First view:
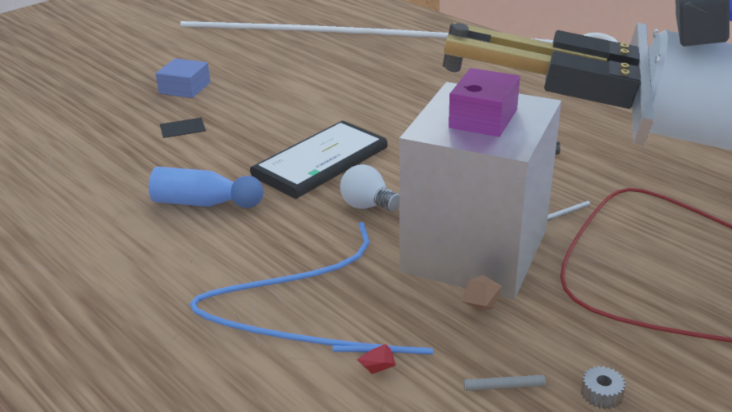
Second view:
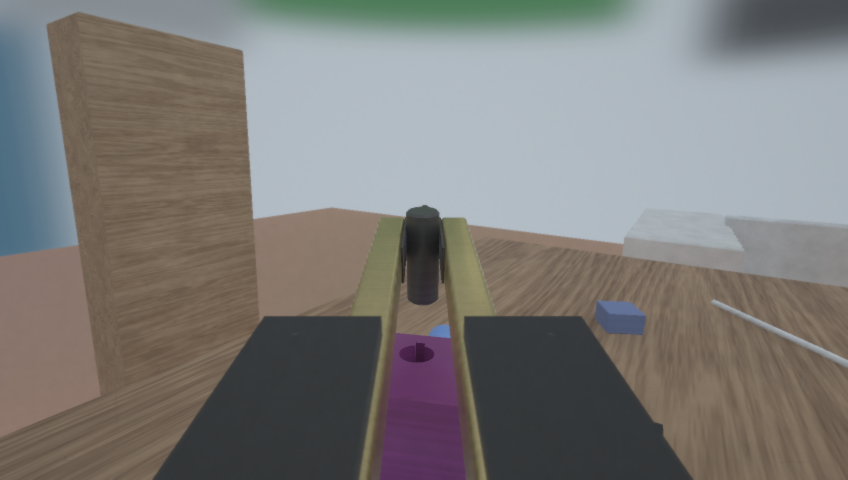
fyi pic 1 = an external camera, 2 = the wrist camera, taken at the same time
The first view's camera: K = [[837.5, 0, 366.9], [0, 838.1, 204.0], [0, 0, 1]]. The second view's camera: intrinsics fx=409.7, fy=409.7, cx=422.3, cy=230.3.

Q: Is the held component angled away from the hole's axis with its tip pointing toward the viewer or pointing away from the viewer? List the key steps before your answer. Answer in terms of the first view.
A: If it were straight, the held component would be seen about 66° from end-on
It's seen about 64° from end-on
Its tail end leans 66 - 64 = 2° toward the viewer, so its tip points away from the viewer
So: Away
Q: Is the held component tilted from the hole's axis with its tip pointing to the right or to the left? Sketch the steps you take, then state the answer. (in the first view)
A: Tip at [452, 69]
20 mm back along its center line: [458, 37]
If it were straight, that would be at [453, 36]
The difference has a component of 5.0 px to the right
At about 1.77 px/mm, that's 5.0 / 1.77 = 2.8 mm
Its tail end leans asin(2.8 / 20) = 8° that way, so its tip points to the left
So: Left
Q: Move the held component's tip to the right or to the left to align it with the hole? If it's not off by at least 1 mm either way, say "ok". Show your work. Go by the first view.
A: Tip at [452, 69], hole at [474, 88]
Gap along the axis ≈ 10.5 mm
Pushed straight in, it lands at [452, 85]
Its miss has a component of 22.4 px to the left
Scale that way ≈ 1.72 px/mm
Offset = 22.4 / 1.72 = 13.0 mm
So: Right
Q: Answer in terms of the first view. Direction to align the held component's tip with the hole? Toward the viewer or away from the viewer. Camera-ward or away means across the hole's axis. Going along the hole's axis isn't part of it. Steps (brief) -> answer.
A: The first view: tip at [452, 69], hole at [474, 88]
The second view: tip at [422, 298], hole at [416, 353]
Let g be the gap along the axis, d the offset away from the first view's camera, and s the offset to the right in the first view
s ≈ -13.0 mm
In the first view it looks 10.7 mm out along the axis: 0.91 g + 0.42 d + 0.01 s = 10.7
In the second view it looks 1.5 mm across the axis (right is positive): 0.99 d + 0.12 s = 1.5
Solving: g = 10.5 mm, d = 3.1 mm
So: Toward
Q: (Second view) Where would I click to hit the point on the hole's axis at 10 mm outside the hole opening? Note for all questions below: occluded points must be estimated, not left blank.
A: [417, 318]
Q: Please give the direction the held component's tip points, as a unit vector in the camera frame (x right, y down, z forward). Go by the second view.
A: [0.00, 0.94, 0.34]
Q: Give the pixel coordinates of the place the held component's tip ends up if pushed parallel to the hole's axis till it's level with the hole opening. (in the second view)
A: [422, 331]
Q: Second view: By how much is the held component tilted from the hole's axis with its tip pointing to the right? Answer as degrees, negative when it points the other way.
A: +1
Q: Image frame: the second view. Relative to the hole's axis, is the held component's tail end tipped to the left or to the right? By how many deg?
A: Left, 1°
